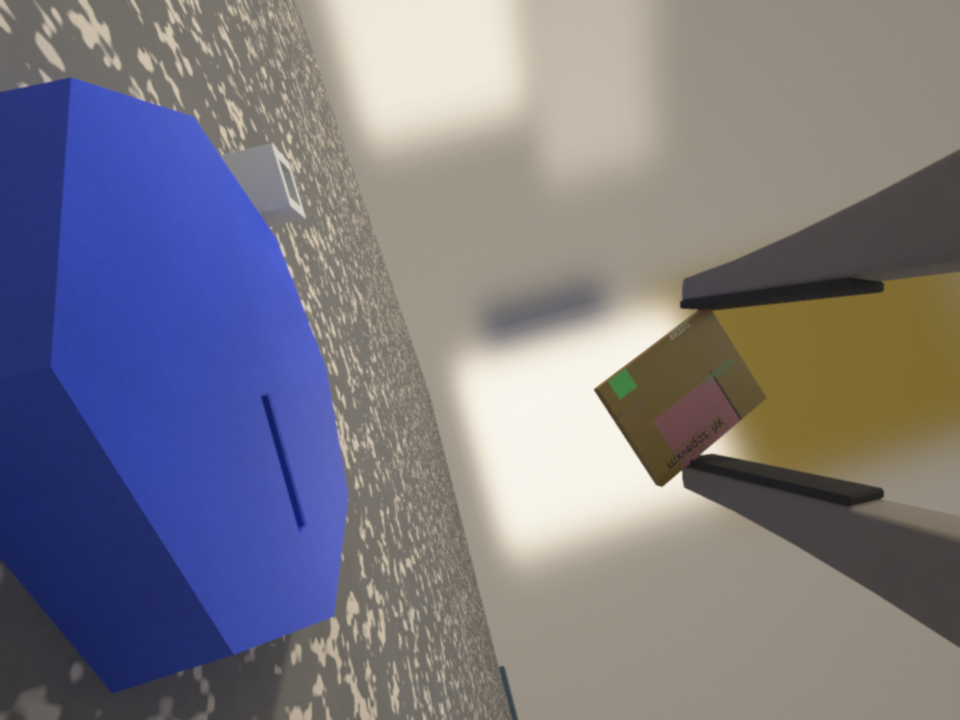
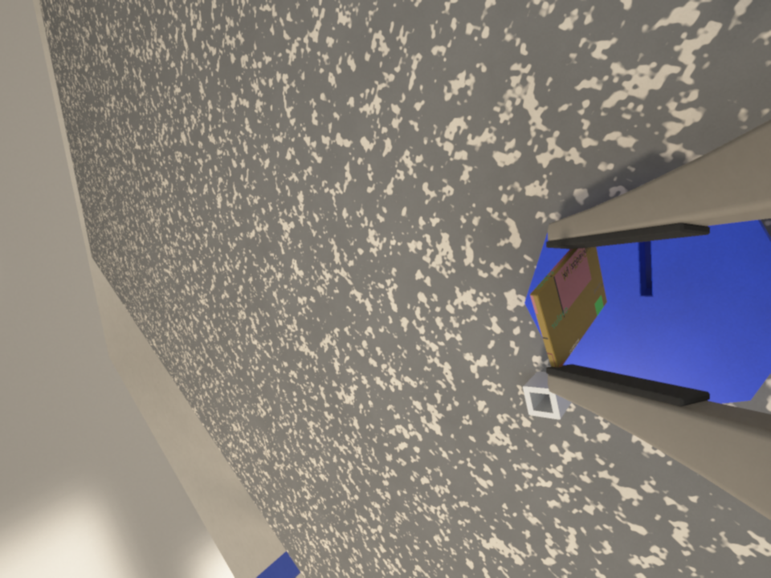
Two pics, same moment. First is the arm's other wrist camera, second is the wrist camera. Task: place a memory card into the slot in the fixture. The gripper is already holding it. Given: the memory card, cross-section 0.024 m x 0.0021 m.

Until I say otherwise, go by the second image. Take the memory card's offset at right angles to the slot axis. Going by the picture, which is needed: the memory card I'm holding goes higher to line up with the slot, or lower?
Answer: lower
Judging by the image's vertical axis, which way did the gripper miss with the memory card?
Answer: Up
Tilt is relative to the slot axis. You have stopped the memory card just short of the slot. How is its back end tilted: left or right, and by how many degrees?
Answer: Left, 4°
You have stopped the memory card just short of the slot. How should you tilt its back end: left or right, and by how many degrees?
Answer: Right, 4°
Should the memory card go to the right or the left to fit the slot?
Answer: It should go to the right.
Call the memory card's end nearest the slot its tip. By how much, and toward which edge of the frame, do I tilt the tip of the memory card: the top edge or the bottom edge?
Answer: 20° toward the bottom edge
